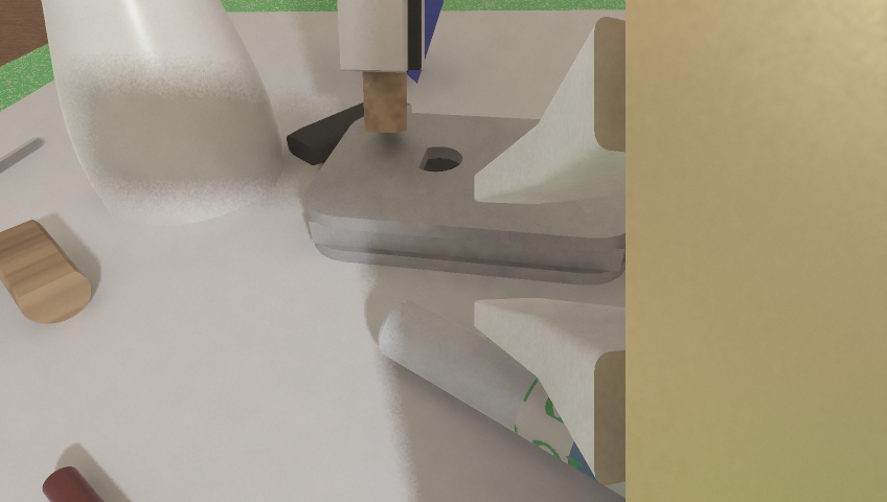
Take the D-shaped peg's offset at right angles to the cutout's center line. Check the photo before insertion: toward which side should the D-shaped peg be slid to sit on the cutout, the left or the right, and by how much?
The right, 15.8 mm
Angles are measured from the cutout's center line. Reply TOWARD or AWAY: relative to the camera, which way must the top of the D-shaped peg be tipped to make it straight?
TOWARD
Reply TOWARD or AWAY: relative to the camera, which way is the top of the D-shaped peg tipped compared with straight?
AWAY
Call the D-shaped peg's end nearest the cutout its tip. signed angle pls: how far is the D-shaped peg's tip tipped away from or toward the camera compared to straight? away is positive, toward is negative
-18°
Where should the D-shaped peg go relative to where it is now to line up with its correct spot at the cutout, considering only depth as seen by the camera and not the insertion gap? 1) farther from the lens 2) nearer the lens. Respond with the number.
2
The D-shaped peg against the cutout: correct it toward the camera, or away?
toward the camera
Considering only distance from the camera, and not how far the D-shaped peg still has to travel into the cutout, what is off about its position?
It is too far from the camera
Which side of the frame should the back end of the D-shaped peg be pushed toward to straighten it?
Left
